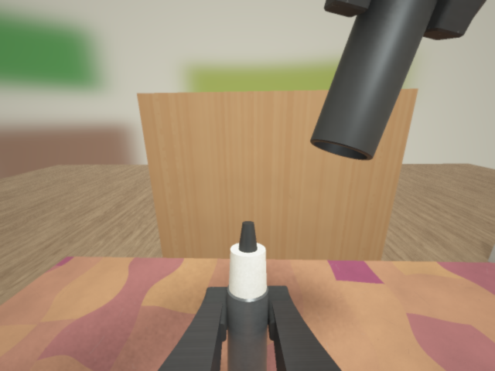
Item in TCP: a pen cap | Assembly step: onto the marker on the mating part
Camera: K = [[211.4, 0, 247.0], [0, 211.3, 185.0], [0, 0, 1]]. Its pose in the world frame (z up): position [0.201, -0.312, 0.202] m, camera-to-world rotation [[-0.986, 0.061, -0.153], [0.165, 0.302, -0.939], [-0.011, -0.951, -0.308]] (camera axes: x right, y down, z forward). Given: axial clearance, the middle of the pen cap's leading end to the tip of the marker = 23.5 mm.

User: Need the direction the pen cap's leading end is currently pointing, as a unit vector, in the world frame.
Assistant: [0.36, 0.13, -0.92]
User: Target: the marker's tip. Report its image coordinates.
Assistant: [248, 222]
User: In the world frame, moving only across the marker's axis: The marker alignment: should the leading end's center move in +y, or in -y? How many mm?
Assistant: 12.7 mm -y
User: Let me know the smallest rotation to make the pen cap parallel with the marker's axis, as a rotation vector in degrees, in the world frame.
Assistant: [2, 18, 4]
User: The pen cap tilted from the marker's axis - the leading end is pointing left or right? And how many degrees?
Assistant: 18.2 degrees left
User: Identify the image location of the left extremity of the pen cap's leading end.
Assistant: [309, 141]
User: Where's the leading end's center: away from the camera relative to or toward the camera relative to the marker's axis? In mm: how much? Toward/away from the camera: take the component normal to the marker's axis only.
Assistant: 3.6 mm toward
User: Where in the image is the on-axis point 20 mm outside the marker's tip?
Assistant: [248, 162]
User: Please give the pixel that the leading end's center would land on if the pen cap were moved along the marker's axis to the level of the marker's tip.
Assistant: [334, 232]
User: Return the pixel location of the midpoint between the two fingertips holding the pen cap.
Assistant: [391, 23]
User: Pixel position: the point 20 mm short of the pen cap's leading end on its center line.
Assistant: [367, 79]
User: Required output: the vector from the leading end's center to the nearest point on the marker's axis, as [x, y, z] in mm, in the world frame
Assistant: [23.5, -12.7, -1.2]
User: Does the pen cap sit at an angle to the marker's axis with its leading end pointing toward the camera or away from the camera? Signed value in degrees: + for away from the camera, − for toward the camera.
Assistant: -4.4
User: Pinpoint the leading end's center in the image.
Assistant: [339, 150]
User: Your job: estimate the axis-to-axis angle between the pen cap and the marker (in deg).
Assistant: 18.7
